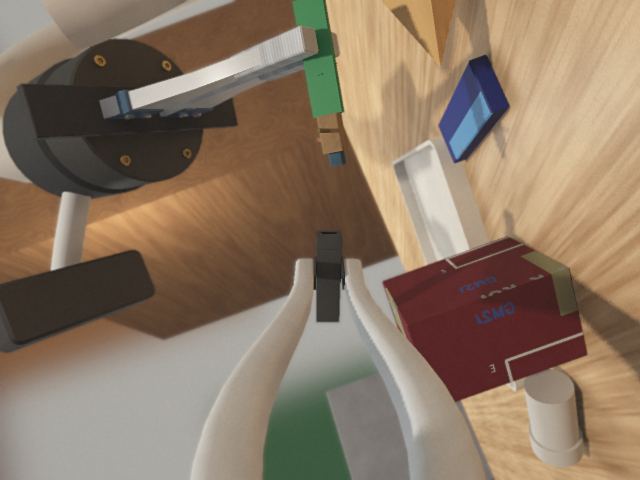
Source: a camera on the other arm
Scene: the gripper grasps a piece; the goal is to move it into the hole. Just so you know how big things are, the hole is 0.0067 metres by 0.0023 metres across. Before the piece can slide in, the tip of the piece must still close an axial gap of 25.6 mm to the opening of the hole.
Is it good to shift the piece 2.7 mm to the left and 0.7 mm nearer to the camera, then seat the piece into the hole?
No. Swing the piece's tail end 11 deg to the right and 13 deg nearer to the camera, pivoting on its tip. Turn it 20 deg anticlockwise, as seen from its tail end. Then make that move, and push it straight in.

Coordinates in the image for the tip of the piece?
(337, 165)

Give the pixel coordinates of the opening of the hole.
(329, 232)

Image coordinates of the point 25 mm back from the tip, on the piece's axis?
(325, 92)

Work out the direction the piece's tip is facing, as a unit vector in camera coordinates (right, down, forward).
[0.18, 0.97, 0.17]

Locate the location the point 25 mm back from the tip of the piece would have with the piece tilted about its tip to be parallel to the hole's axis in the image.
(339, 91)

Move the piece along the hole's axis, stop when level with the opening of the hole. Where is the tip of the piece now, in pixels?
(336, 232)
